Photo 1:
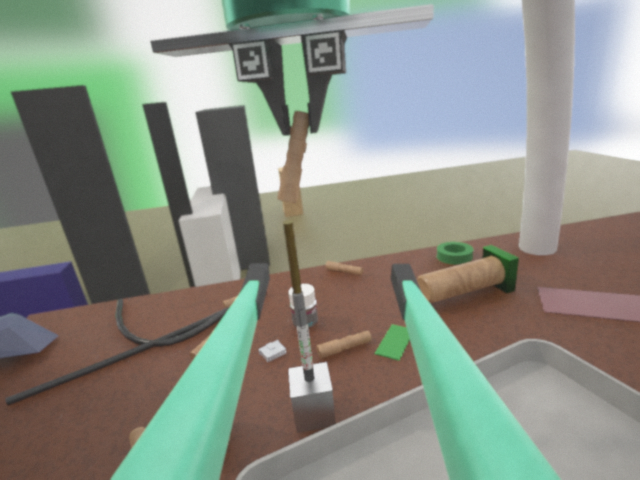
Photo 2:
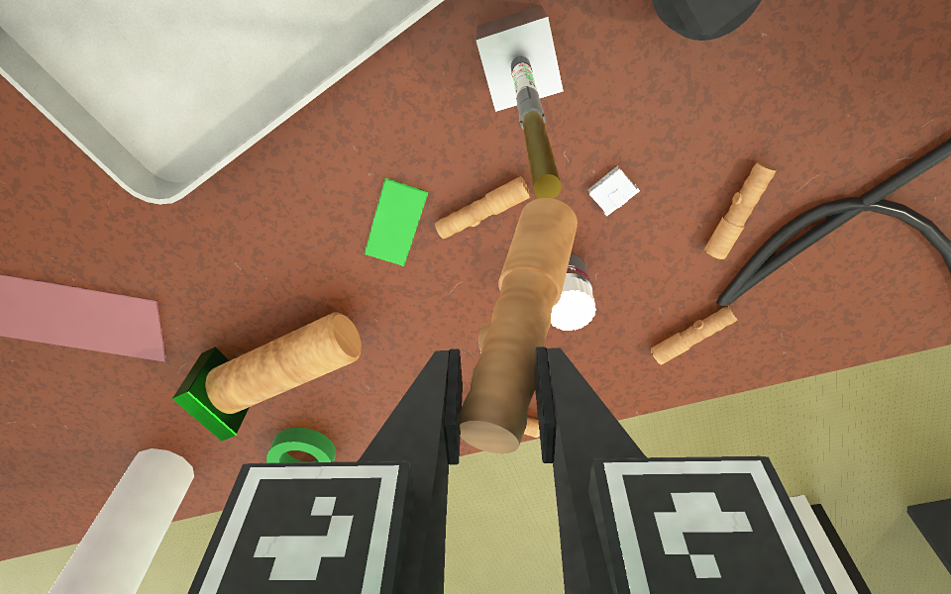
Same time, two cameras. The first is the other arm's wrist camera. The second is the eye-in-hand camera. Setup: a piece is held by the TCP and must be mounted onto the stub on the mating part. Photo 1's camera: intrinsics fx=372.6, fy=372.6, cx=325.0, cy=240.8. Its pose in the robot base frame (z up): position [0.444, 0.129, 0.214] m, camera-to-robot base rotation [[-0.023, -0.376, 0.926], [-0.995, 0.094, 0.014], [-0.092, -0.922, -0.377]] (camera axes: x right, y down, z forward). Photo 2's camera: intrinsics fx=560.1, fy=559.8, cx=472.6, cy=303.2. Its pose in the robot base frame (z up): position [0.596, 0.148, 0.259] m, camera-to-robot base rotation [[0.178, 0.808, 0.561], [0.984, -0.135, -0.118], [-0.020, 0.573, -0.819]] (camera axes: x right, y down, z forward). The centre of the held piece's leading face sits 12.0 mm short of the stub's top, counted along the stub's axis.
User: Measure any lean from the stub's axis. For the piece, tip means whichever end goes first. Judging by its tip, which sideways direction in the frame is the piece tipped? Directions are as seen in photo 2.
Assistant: Right

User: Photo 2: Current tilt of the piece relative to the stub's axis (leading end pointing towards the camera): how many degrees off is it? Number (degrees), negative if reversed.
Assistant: 10.6

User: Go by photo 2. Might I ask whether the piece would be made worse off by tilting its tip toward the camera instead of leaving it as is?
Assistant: Yes

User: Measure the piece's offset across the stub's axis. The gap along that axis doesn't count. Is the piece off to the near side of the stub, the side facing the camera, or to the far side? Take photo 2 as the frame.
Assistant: far

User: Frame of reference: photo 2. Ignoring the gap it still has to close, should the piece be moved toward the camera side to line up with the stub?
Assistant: Yes
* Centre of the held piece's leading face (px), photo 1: [286, 201]
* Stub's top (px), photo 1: [287, 222]
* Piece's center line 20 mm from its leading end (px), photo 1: [293, 165]
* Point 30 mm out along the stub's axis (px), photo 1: [280, 169]
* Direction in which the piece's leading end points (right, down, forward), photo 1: [-0.19, 0.97, 0.17]
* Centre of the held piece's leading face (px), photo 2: [549, 219]
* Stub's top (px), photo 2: [547, 187]
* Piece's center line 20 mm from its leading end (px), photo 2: [528, 293]
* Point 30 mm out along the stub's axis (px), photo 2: [563, 258]
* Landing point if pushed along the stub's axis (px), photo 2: [543, 194]
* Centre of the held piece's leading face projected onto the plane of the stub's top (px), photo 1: [289, 221]

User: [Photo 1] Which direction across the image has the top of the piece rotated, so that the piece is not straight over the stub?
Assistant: Right

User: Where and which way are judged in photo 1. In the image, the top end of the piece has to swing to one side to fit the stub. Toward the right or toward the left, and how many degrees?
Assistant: Toward the left, 17.9°
